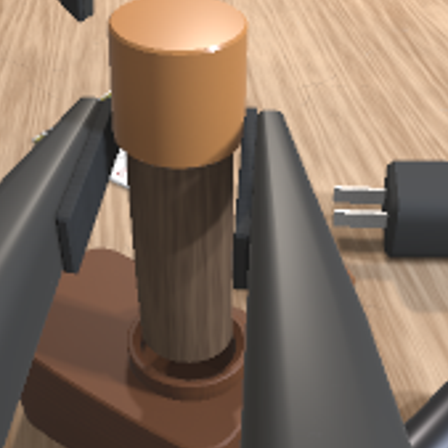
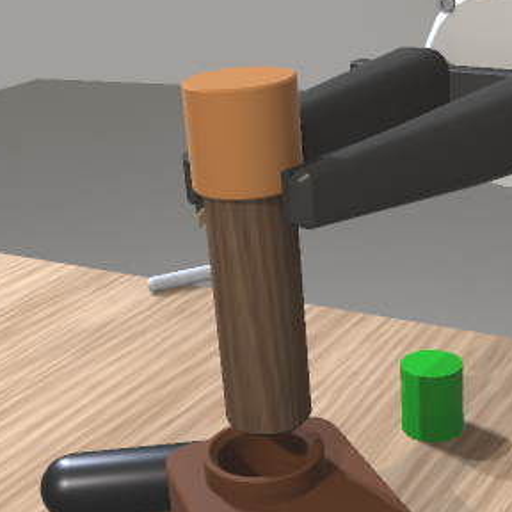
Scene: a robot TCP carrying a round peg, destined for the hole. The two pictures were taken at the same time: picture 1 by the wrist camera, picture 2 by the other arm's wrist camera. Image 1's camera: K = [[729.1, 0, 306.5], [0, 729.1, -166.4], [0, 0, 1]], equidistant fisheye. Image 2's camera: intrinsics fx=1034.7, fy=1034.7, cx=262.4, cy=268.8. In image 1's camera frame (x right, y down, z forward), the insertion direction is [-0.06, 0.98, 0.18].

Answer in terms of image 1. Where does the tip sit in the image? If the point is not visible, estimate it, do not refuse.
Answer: [187, 334]
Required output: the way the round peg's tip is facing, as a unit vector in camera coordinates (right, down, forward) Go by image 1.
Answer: [-0.06, 0.98, 0.17]
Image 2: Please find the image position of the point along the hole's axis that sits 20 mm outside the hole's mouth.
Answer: [255, 363]
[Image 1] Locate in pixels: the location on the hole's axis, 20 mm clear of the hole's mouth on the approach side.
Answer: [184, 278]
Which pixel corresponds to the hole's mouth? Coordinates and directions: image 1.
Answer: [188, 339]
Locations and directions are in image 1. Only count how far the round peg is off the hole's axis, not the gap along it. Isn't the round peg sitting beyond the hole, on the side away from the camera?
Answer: No
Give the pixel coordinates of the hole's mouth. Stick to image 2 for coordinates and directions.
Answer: [263, 447]
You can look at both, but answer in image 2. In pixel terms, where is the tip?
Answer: [269, 418]
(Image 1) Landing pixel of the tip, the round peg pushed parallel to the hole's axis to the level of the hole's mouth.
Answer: [188, 350]
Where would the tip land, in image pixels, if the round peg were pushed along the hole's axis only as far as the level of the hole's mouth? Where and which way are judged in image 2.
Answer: [271, 441]
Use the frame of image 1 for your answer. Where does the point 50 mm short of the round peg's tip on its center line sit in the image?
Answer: [179, 144]
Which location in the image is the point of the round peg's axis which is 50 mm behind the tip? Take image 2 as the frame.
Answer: [249, 196]
